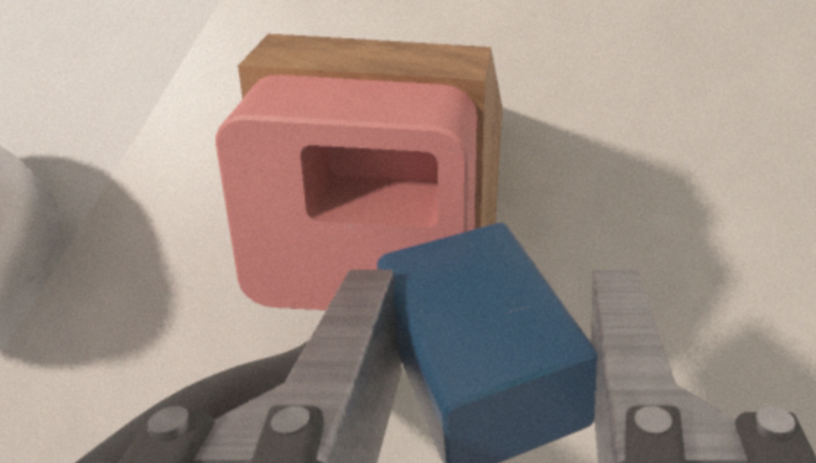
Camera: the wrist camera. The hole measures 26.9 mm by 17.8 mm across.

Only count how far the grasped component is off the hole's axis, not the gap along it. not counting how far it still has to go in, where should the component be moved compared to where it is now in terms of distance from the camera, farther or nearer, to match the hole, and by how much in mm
nearer, 7.8 mm
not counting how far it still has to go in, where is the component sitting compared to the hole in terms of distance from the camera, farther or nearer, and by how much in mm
farther, 7.8 mm
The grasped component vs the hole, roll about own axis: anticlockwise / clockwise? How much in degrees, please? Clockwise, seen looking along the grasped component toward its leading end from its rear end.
anticlockwise, 4 degrees
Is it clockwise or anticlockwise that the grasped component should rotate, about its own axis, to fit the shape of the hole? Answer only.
clockwise
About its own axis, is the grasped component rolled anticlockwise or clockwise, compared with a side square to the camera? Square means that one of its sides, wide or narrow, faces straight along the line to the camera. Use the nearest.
clockwise
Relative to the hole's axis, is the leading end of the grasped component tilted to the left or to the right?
left
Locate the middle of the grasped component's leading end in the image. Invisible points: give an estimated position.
(445, 271)
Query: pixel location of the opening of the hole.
(370, 187)
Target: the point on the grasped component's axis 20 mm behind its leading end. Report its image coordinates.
(483, 338)
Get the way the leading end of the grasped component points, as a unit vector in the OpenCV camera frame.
[-0.43, -0.46, 0.78]
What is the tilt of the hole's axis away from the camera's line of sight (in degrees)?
34 degrees
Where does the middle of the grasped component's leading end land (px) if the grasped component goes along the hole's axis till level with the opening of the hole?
(451, 241)
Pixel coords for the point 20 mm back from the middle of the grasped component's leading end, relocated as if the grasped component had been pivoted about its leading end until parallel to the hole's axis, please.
(431, 343)
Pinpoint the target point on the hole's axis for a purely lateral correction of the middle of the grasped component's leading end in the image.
(359, 214)
